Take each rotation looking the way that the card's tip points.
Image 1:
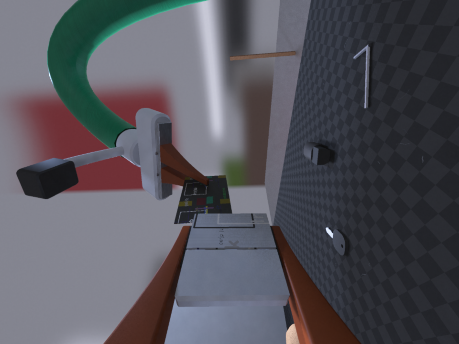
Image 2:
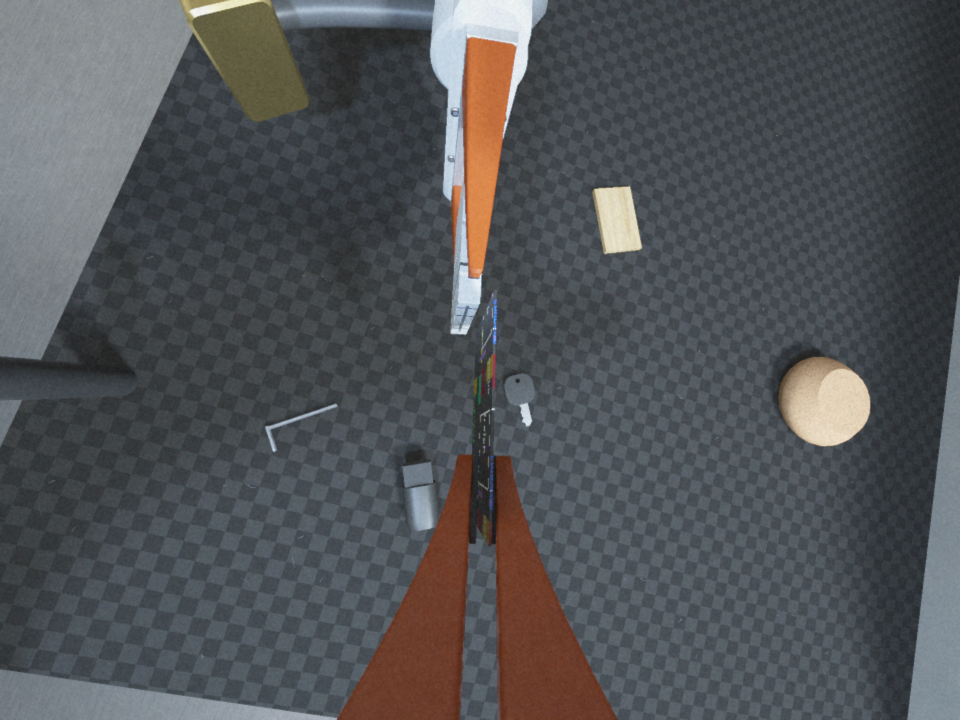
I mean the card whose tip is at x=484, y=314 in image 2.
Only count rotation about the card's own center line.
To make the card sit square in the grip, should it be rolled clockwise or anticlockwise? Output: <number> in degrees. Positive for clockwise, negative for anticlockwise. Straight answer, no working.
-8
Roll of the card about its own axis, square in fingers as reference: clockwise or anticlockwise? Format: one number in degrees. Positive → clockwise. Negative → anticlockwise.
8
